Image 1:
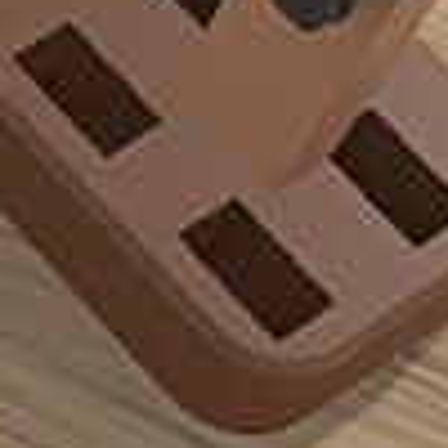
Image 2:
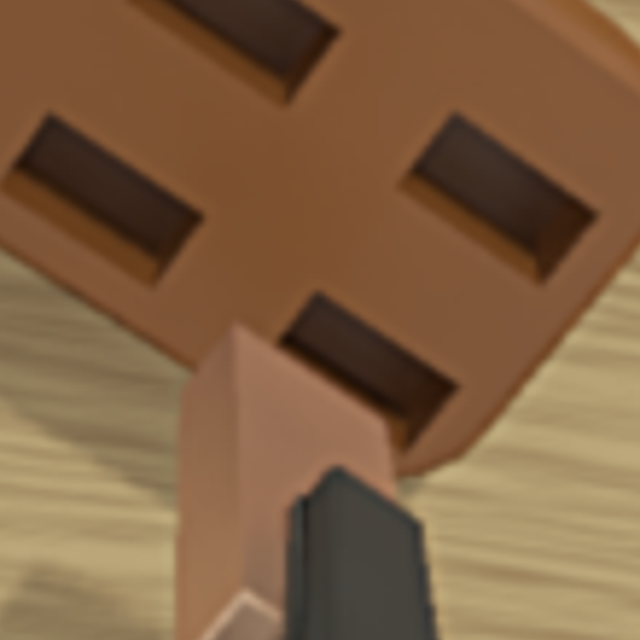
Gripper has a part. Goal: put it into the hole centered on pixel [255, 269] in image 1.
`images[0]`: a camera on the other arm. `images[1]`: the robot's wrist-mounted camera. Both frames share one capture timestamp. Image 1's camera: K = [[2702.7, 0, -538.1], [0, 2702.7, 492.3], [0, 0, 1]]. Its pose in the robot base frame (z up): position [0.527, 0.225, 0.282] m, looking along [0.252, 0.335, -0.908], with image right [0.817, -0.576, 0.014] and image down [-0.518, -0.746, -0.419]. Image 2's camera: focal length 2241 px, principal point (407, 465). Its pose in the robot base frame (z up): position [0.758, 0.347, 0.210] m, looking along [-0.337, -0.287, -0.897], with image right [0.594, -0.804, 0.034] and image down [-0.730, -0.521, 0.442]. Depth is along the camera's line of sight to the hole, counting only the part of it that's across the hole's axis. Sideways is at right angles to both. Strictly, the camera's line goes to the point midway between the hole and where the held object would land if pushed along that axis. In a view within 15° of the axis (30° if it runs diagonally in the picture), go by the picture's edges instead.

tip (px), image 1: (249, 125)
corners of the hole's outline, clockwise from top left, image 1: (175, 235), (235, 196), (336, 303), (277, 344)
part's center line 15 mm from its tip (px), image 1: (296, 49)
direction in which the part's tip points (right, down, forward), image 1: [-0.06, 0.40, 0.92]
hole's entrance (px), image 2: (361, 373)
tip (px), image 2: (282, 405)
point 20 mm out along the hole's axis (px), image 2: (365, 467)
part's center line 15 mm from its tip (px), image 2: (288, 485)
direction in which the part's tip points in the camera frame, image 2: [-0.08, -0.45, 0.89]
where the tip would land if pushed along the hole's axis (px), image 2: (285, 323)
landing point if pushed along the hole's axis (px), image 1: (204, 213)
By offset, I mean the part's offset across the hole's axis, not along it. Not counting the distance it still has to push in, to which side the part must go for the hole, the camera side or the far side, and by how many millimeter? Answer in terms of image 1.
To the camera side, 3.7 mm.
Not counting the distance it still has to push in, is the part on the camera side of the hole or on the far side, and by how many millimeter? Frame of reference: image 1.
On the far side, 3.7 mm.
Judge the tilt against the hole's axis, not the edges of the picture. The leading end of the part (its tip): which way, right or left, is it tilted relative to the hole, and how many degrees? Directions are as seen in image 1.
Left, 3°
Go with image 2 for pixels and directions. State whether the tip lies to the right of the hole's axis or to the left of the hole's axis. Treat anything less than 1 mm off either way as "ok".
left
